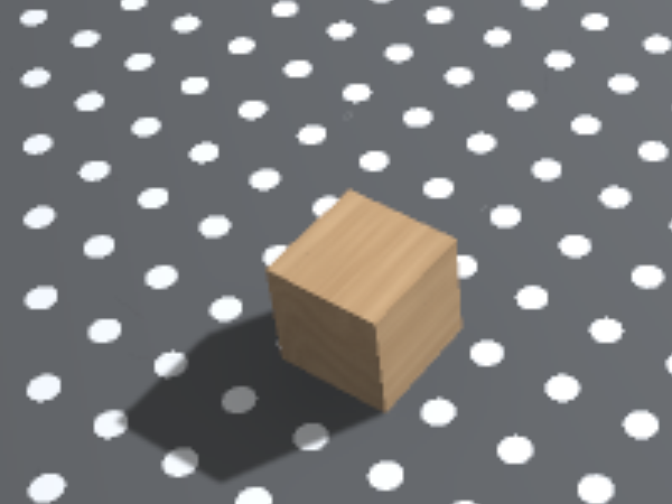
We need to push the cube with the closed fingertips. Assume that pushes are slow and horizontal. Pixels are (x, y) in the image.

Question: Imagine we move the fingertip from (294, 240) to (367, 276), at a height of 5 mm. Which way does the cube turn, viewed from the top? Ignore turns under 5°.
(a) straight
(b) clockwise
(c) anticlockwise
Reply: b
